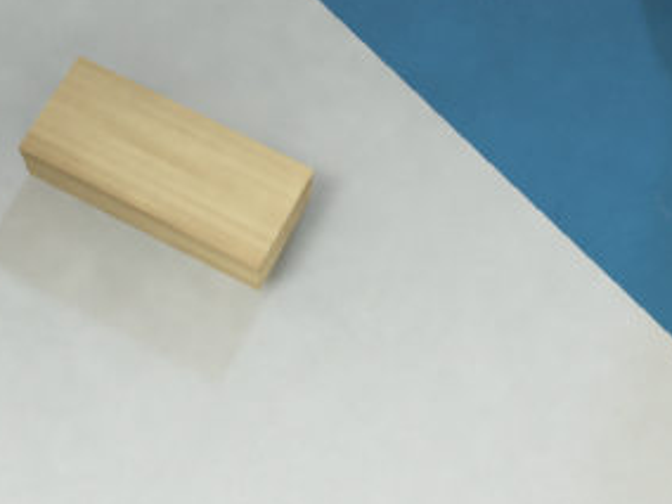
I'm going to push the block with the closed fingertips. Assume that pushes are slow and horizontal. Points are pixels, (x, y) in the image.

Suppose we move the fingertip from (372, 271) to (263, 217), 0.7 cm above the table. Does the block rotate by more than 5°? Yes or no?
No

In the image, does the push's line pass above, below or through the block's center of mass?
Through it

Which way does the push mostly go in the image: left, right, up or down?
left
